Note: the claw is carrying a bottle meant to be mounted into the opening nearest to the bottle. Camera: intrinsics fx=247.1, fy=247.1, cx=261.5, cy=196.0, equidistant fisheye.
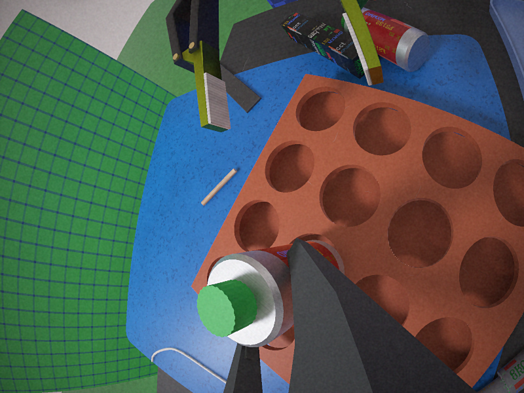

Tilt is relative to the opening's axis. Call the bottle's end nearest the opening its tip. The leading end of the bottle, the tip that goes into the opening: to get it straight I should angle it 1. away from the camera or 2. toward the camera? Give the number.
1

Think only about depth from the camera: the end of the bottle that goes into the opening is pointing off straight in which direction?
Toward the camera

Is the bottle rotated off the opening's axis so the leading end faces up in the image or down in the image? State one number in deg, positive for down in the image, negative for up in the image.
-9

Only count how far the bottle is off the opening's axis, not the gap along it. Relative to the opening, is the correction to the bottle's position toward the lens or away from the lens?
Away from the lens
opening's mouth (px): (309, 264)
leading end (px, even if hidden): (315, 270)
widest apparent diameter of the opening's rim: 62 px
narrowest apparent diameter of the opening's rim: 58 px
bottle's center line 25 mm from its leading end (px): (297, 278)
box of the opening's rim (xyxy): [281, 233, 340, 295]
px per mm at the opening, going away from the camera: 1.4
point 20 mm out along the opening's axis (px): (297, 264)
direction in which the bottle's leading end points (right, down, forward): [0.59, 0.07, 0.81]
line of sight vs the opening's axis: 22°
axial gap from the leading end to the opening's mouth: 0.31 cm
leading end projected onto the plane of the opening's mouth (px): (317, 270)
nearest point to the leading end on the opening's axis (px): (307, 264)
